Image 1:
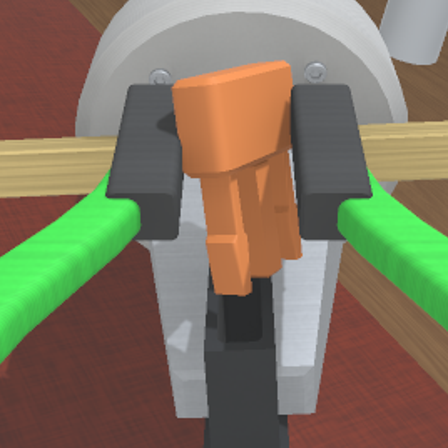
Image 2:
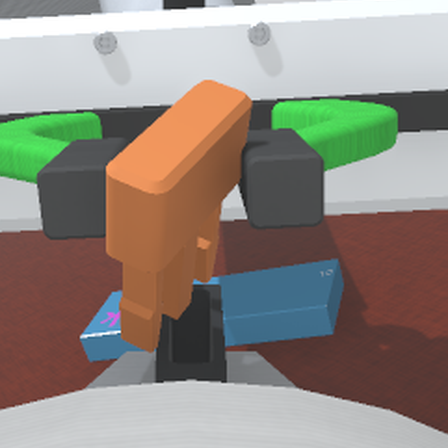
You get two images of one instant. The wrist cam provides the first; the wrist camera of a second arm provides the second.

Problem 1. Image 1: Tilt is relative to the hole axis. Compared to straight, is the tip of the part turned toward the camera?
Yes

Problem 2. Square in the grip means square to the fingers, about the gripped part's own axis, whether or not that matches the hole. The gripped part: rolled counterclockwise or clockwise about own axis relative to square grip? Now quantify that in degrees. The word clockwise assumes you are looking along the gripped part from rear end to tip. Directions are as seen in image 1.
clockwise, 30°

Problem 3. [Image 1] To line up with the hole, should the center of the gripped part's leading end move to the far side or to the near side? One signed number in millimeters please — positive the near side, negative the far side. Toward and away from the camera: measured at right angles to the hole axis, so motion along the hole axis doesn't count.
0.5

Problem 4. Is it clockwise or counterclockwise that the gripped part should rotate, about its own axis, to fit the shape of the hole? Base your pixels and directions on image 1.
counterclockwise

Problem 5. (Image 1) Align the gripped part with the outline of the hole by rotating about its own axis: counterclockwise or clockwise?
counterclockwise

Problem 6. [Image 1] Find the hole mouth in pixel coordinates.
(239, 295)

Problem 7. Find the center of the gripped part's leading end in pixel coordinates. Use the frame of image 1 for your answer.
(261, 273)

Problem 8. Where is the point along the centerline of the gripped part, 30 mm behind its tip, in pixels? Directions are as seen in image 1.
(235, 84)

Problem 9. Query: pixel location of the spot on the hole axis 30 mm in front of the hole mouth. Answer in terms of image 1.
(229, 121)

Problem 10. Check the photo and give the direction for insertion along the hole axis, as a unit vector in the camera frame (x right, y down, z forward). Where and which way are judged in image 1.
[0.05, 0.94, 0.33]

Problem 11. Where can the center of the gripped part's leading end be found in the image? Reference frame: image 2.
(168, 306)

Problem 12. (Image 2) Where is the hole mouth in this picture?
(190, 323)

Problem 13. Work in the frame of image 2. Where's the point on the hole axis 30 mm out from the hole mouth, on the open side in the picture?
(190, 135)

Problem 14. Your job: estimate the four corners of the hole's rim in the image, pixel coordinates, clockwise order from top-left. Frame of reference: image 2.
(171, 289), (210, 289), (214, 362), (167, 363)

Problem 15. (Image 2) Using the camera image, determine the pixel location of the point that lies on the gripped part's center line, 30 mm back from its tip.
(182, 142)

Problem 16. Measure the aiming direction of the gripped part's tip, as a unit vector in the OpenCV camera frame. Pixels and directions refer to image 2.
[-0.08, 0.67, 0.74]

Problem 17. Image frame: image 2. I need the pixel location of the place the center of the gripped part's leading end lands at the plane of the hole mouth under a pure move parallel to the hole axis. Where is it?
(168, 325)

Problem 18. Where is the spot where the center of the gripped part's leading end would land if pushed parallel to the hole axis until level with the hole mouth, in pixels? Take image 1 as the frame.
(261, 292)
